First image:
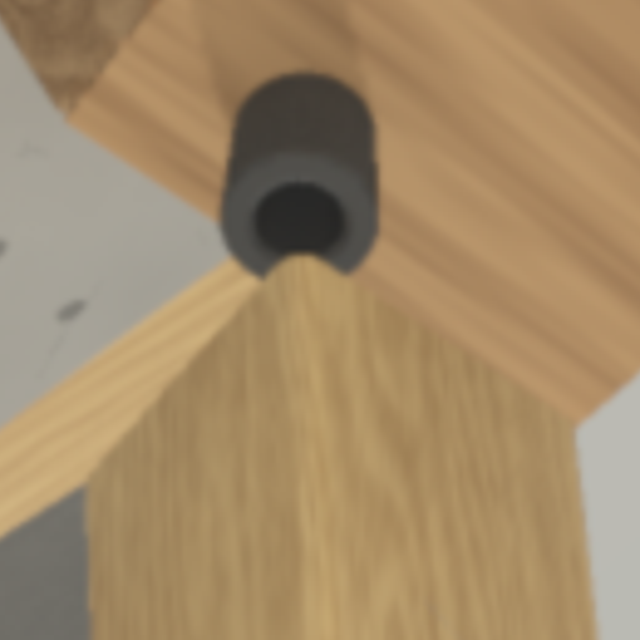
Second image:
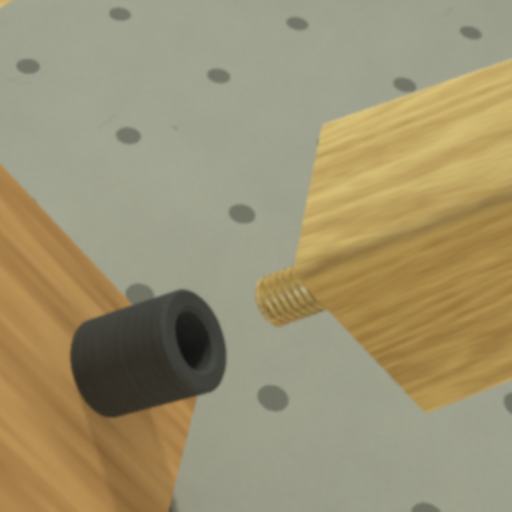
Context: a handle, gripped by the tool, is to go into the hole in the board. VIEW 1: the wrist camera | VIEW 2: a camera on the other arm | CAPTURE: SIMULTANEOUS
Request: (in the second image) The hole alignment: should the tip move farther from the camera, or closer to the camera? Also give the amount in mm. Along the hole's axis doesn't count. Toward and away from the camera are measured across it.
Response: 1.6 mm farther
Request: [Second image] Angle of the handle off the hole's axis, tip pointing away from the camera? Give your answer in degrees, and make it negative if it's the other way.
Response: +3
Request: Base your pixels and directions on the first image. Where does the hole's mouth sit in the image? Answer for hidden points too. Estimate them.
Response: (299,224)
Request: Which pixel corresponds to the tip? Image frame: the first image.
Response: (320,327)
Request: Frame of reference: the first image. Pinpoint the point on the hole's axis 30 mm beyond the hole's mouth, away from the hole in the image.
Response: (286,479)
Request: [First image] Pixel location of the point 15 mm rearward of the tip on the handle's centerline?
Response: (330,471)
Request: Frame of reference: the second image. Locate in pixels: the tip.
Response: (270,302)
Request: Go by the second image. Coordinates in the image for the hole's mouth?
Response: (197,339)
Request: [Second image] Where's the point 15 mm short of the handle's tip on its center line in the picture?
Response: (384,259)
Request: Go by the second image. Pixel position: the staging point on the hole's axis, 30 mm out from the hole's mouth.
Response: (425,271)
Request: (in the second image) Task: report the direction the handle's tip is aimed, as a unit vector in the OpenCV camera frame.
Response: [-0.70, 0.38, 0.60]
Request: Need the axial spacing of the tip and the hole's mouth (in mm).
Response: 12.1
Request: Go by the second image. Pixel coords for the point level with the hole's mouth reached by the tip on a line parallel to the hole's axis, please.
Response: (185,328)
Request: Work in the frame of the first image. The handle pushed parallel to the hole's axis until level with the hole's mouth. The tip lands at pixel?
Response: (322,239)
